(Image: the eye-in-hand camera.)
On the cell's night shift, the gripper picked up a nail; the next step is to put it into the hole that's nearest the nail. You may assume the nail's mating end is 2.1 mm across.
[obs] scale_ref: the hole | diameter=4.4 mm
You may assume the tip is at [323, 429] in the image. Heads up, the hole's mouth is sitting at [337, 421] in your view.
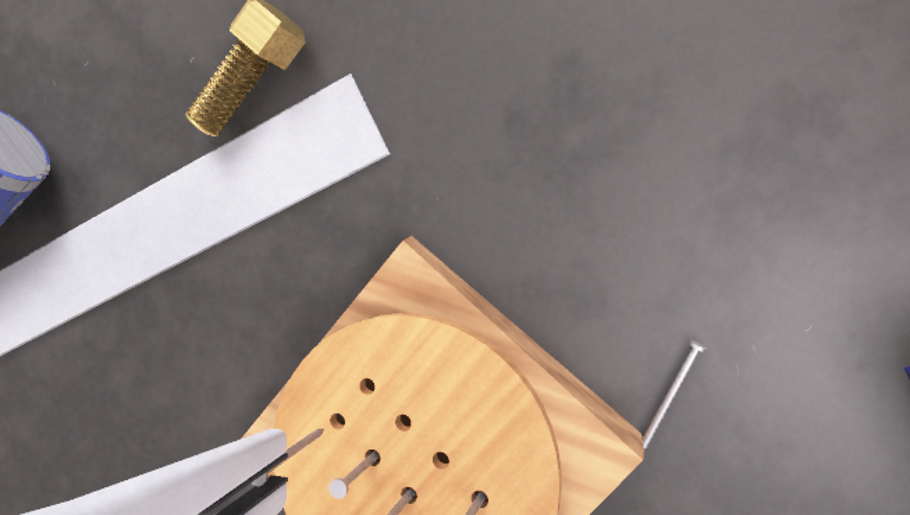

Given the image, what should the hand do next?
It's lined up and straight, so push it straight in.

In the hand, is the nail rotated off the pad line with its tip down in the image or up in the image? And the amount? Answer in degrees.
Up, 0.2 degrees
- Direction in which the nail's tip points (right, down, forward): [0.35, 0.00, 0.94]
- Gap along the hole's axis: 7.6 mm
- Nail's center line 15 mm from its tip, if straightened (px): [297, 447]
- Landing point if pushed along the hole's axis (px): [335, 421]
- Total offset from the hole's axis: 0.6 mm
